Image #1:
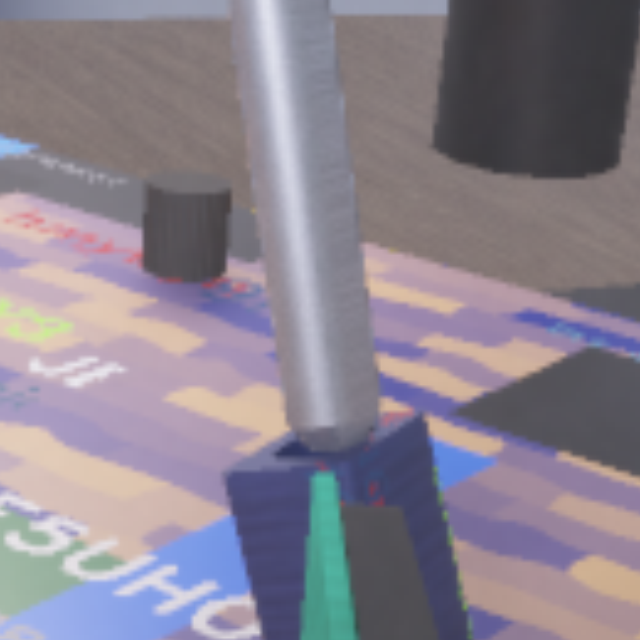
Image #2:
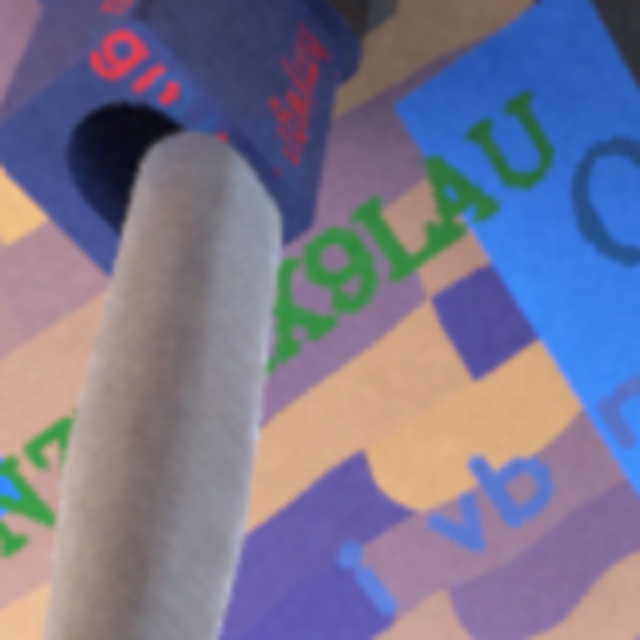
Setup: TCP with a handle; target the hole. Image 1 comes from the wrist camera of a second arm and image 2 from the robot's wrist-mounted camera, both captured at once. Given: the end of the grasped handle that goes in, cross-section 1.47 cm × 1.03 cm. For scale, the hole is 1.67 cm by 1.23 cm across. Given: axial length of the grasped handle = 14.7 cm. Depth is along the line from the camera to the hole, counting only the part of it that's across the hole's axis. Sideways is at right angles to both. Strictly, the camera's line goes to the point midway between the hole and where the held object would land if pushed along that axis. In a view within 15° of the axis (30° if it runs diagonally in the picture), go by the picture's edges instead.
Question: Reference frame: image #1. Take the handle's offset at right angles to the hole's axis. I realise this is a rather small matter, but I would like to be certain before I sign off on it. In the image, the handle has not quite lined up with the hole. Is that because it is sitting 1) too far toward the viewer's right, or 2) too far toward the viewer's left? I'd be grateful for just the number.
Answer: 1

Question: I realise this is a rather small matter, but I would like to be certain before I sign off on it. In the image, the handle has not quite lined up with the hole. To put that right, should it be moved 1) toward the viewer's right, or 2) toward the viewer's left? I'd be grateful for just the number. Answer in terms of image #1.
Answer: 2

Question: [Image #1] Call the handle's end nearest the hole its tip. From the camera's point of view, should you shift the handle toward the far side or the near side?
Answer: The far side

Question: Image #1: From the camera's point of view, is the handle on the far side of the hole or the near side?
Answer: The near side

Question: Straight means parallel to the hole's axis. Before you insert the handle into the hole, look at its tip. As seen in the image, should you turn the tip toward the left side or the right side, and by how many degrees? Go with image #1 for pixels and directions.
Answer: The right side, 5 degrees

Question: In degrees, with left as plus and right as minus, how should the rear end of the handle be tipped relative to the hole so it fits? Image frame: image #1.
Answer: +5°
